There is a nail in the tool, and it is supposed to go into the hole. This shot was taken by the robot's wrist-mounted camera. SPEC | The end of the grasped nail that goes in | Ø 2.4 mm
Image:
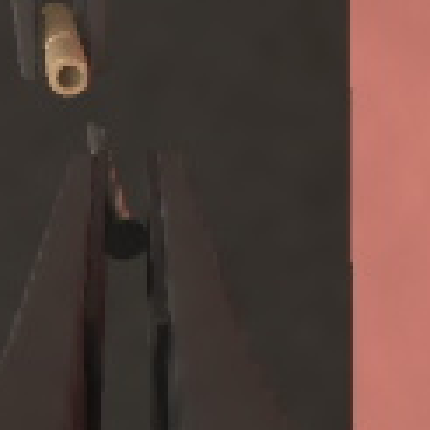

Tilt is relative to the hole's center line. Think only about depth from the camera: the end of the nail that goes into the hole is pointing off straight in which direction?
Toward the camera
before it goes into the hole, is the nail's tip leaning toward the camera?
yes
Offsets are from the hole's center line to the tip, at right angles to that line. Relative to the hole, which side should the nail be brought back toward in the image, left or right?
Left
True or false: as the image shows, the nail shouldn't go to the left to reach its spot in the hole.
False
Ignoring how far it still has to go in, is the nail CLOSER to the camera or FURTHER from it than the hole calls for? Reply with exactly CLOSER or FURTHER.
CLOSER
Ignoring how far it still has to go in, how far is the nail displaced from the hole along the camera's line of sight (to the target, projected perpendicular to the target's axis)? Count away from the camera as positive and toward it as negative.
-1.2 mm
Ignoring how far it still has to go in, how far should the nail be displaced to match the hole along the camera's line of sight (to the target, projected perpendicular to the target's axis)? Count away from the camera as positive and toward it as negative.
+1.2 mm
